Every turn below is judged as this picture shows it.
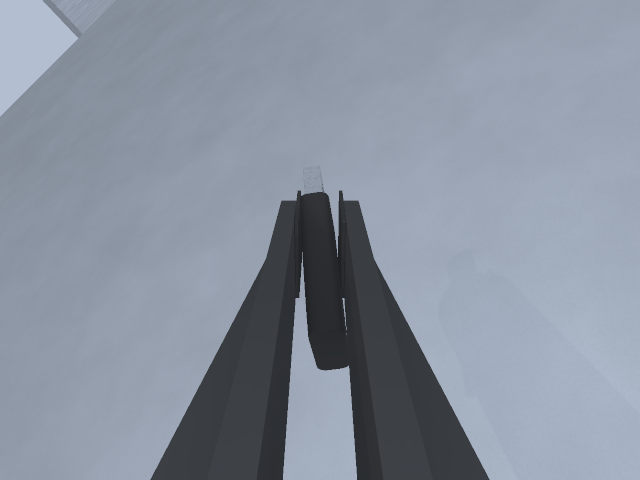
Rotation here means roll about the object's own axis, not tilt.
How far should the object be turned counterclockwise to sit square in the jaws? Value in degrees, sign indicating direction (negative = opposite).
-7.3

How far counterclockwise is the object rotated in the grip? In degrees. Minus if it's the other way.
7.3
